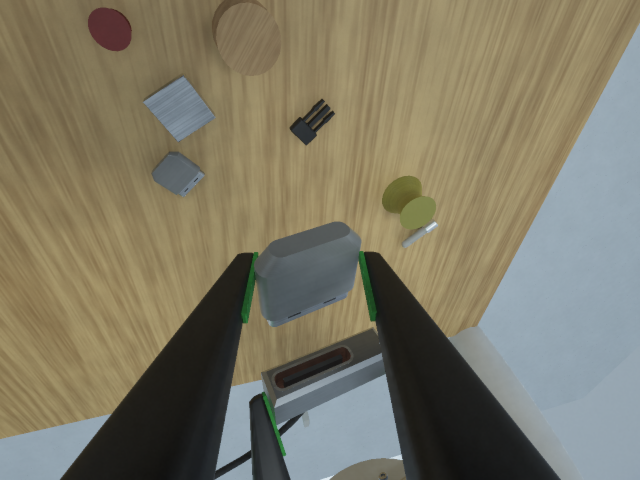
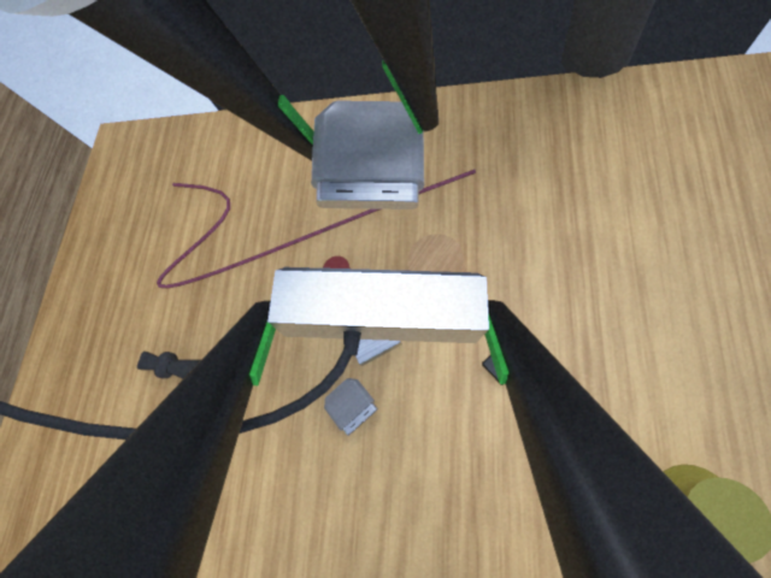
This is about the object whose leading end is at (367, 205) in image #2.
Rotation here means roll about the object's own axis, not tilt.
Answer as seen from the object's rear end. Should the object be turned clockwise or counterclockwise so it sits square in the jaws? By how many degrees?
26° clockwise
